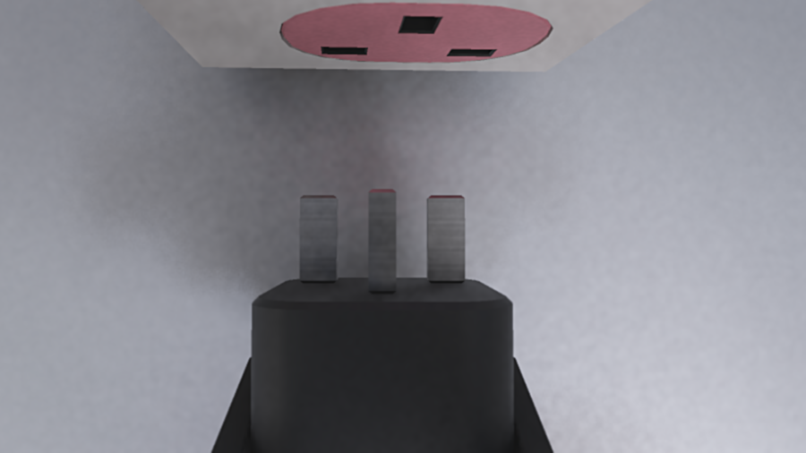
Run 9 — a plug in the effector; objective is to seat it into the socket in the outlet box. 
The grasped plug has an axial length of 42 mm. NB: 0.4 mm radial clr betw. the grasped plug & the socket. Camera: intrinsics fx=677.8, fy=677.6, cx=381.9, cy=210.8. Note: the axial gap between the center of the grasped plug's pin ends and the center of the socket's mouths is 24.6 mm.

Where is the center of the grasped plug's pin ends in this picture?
x=382, y=192

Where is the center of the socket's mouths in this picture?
x=414, y=38

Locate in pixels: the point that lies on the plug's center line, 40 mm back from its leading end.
x=382, y=444

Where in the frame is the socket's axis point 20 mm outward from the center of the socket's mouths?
x=413, y=164

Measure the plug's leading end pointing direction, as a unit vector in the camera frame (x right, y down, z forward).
[0.00, -1.00, 0.02]

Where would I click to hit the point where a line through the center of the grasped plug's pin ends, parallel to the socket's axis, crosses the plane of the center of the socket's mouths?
x=382, y=39

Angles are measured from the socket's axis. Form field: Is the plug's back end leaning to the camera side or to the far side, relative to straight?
The back end leans 2° to the camera side.

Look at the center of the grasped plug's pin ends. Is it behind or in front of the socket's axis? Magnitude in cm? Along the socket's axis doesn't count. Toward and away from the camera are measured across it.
Behind, 0.09 cm

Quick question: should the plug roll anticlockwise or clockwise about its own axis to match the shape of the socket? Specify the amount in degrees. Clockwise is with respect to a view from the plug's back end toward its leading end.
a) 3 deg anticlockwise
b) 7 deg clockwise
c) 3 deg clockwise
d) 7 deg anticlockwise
c

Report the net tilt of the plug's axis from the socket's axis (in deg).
2 deg
